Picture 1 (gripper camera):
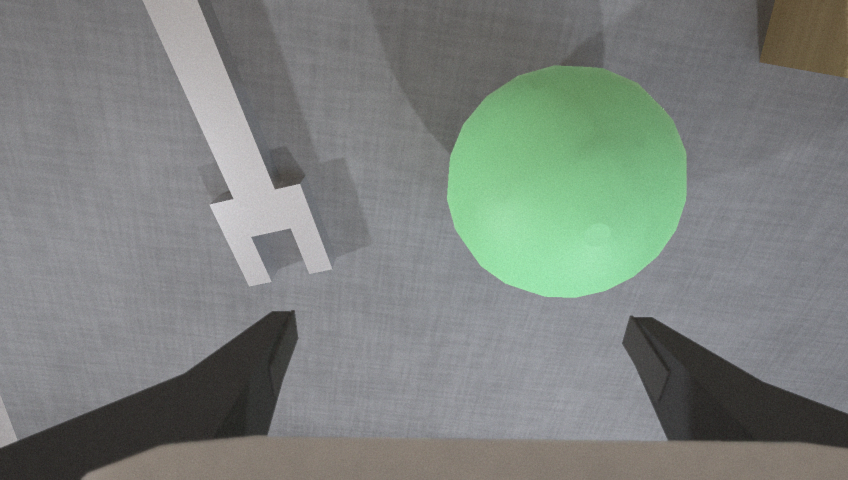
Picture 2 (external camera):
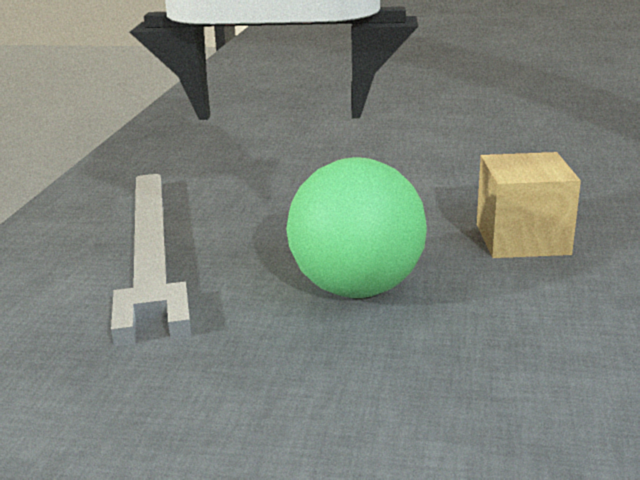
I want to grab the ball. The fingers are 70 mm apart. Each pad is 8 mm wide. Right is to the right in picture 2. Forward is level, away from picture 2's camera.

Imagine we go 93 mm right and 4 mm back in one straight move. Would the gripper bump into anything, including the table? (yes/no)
no
